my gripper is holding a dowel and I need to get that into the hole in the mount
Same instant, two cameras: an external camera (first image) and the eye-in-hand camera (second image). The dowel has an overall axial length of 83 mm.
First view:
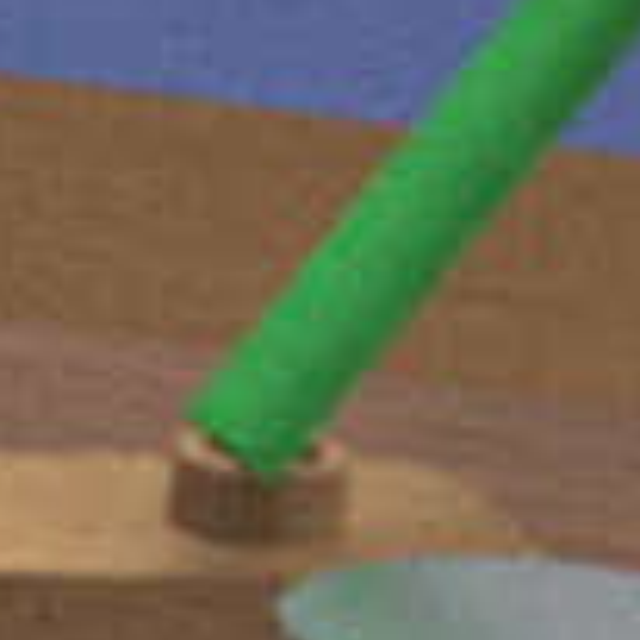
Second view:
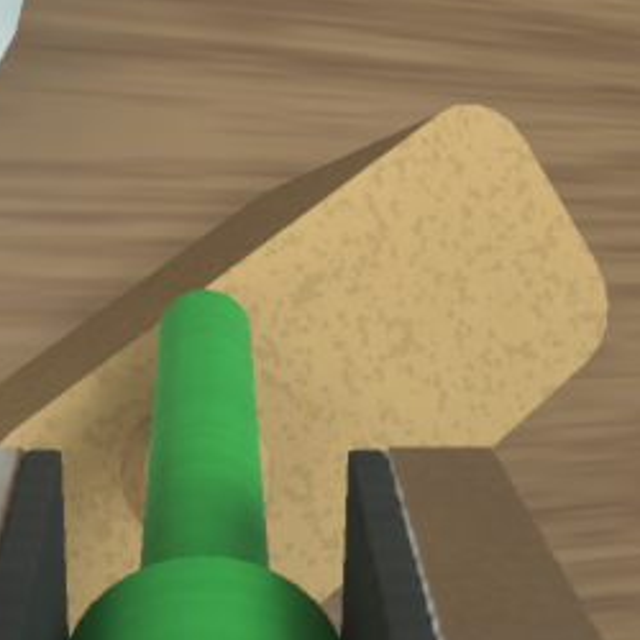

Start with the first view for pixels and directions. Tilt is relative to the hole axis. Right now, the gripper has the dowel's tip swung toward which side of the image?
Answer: Left
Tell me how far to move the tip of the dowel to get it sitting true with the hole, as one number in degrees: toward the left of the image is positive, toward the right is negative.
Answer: -33°
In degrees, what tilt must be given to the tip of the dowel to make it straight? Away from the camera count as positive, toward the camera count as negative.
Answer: +21°
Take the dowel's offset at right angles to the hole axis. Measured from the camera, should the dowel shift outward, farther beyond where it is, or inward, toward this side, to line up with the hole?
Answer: Outward
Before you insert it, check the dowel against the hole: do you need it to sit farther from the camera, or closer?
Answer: Farther
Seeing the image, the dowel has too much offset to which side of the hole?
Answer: The left
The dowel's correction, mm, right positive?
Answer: 3 mm
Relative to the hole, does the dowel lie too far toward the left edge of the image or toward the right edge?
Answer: It lies too far toward the left edge.
